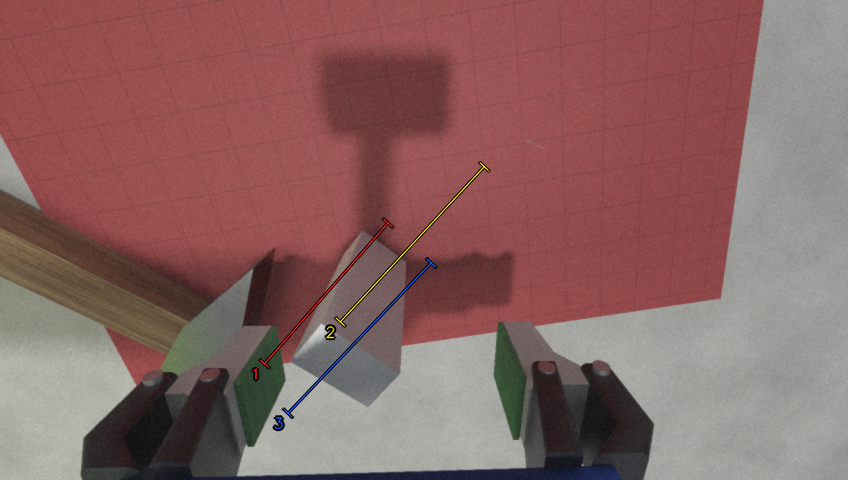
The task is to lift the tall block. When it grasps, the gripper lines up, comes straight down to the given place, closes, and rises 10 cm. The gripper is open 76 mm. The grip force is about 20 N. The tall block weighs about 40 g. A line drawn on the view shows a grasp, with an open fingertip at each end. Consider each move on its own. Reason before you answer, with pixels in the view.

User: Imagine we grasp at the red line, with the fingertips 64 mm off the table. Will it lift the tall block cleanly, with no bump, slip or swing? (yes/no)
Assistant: Open fingertips: [264, 363] and [388, 223]
Way in: clear.
The fingers overlap it by 25 mm from their tips.
Width at the pads: 17 mm
Once gripped, the pads press on it head-on.
Weight: about 40 g
Center of mass: [364, 297], 12 mm horizontally from the middle of where it's gripped
The pads can hold that.
Answer: yes

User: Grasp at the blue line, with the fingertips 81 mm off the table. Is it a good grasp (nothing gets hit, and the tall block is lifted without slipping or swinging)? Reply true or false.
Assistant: Open fingertips: [288, 413] and [431, 262]
Way in: clear.
The fingers overlap it by 8 mm from their tips.
Width at the pads: 17 mm
Once gripped, the pads press on it head-on.
Weight: about 40 g
Center of mass: [364, 297], 1 mm horizontally from the middle of where it's gripped
The pads can hold that.
Answer: true
